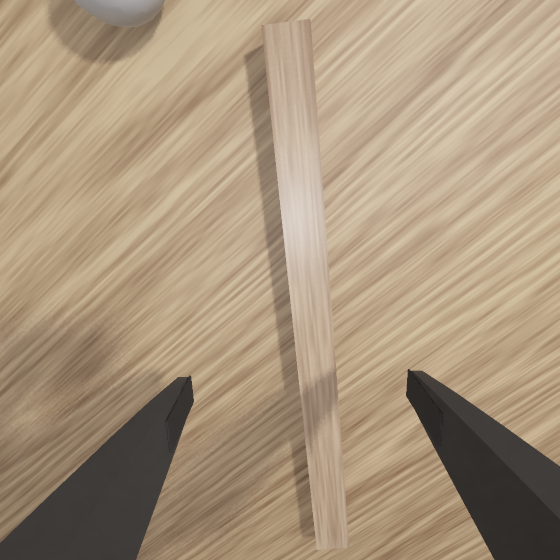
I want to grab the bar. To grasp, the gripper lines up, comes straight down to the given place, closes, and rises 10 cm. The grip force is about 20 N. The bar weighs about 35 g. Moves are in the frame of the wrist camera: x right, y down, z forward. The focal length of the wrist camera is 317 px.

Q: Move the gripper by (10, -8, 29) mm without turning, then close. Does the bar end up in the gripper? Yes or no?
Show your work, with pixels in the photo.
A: Open fingertips: (233, 348) and (402, 343)
Their height above the table: 17 mm
Way in: clear.
Between the pads: nothing. They close 3 mm short of it.
Answer: No
